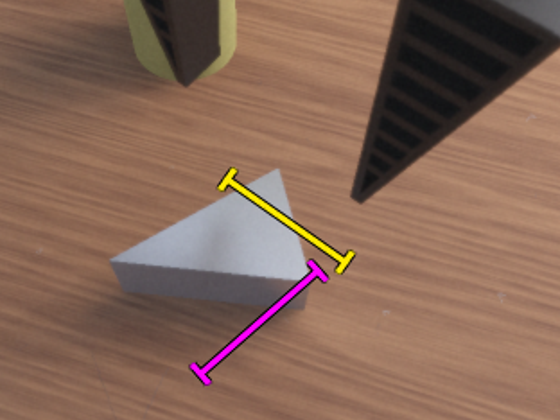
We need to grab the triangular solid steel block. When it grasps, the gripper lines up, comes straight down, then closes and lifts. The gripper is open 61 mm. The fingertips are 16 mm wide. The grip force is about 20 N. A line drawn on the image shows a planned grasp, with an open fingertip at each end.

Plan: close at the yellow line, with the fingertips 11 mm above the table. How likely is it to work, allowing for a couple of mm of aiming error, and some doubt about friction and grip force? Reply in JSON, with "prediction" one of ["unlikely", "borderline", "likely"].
{"prediction": "unlikely"}
